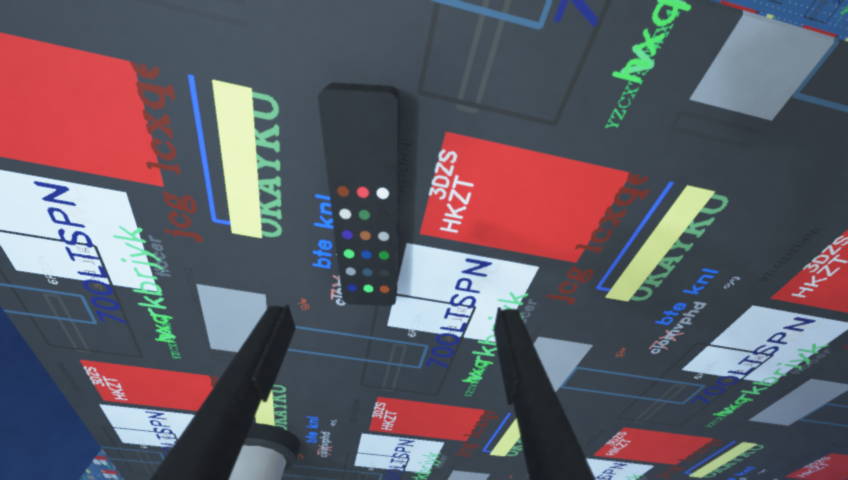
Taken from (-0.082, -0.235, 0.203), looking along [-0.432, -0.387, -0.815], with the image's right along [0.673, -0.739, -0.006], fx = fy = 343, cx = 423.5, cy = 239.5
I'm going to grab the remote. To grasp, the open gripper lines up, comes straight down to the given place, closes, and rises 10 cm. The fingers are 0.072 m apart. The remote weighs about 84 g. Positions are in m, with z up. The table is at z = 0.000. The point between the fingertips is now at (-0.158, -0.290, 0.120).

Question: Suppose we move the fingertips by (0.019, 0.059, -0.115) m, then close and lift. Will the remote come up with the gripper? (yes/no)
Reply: yes

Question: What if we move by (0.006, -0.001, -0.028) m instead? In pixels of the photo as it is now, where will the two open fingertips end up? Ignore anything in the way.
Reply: (324, 259) and (496, 261)

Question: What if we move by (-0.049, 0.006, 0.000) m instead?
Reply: (219, 370) and (394, 372)

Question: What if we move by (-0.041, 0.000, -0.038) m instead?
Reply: (275, 300) and (419, 301)
